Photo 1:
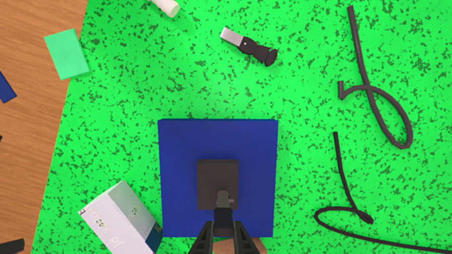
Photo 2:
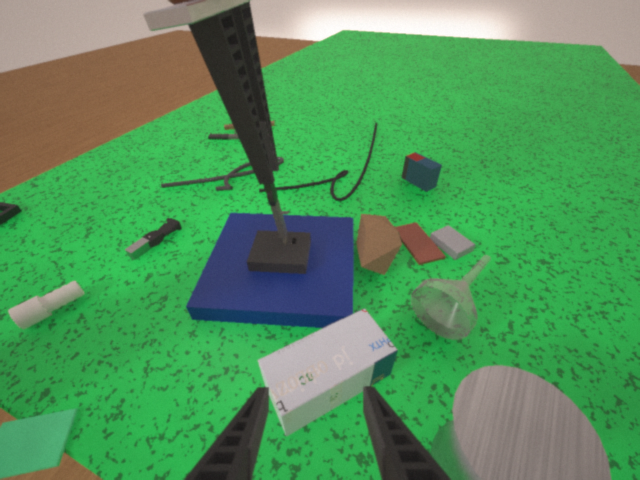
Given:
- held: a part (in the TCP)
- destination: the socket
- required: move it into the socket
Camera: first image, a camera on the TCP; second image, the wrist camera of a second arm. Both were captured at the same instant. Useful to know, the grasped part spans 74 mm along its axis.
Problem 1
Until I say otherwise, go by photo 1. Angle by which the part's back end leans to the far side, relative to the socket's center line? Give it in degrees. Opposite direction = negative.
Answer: -8

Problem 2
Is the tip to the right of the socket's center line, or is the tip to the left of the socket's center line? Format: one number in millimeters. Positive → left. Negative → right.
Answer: 2.8

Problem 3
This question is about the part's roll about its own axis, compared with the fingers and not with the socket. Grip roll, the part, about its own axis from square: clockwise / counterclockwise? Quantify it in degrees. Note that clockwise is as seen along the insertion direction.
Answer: Can't tell exactly from this view: probably between 21° clockwise and 12° counterclockwise. A closer look or another angle would help.

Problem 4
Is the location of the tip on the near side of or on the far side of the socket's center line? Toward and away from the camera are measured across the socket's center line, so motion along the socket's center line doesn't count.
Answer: Near side

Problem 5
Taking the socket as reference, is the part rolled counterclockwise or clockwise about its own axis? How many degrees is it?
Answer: Can't tell exactly from this view: probably between 25° clockwise and 8° counterclockwise. A closer look or another angle would help.
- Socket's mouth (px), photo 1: (225, 197)
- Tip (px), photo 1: (223, 191)
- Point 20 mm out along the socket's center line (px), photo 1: (225, 208)
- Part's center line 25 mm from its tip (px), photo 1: (223, 201)
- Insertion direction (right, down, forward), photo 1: [-0.01, -0.16, 0.99]
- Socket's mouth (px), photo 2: (294, 240)
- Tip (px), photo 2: (285, 241)
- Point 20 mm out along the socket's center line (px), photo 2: (292, 223)
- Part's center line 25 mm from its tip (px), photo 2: (279, 219)
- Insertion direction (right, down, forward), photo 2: [0.01, 0.74, 0.67]
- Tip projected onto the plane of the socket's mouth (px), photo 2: (286, 242)
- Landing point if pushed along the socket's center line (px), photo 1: (223, 191)

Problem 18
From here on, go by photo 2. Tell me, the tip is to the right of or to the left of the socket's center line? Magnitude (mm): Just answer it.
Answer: 7.2 mm left
